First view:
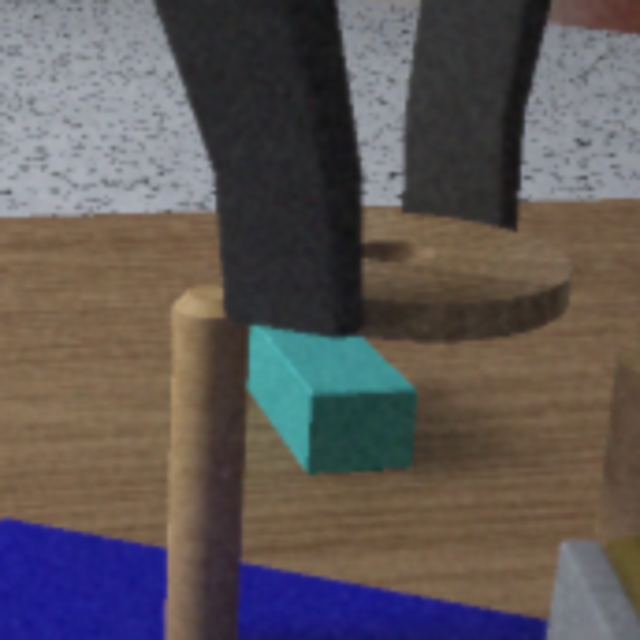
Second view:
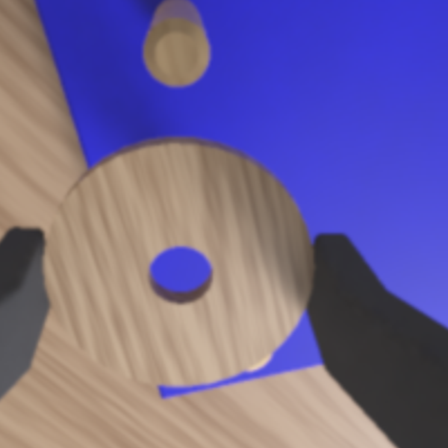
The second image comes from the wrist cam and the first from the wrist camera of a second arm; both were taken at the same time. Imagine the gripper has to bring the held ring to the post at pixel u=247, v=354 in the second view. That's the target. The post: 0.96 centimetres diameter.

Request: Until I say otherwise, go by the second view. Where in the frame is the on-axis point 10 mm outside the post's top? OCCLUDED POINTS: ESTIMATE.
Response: (253, 388)
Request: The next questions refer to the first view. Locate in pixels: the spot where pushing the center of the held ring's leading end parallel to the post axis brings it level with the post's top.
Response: (389, 296)
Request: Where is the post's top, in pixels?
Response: (213, 292)
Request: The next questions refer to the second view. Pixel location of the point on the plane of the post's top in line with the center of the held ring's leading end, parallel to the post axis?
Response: (180, 260)
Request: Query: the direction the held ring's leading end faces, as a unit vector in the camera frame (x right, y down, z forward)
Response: [-0.06, -0.43, 0.90]
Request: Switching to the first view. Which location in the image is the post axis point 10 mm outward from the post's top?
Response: (215, 213)
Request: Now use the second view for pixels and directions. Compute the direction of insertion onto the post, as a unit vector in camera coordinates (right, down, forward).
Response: [-0.06, -0.43, 0.90]
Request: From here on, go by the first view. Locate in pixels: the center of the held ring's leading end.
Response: (390, 286)
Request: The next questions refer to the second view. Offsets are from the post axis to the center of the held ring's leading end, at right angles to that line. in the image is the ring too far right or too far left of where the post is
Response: too far left
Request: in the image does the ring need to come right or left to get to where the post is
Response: right
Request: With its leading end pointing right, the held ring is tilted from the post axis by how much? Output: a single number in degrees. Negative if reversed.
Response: 0
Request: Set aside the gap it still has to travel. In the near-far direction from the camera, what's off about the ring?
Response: It's too near the camera.
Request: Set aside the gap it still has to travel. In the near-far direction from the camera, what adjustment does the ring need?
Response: Move it farther from the camera.
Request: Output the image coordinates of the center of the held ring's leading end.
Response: (180, 263)
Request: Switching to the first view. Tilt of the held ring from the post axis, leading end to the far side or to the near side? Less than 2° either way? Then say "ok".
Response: ok
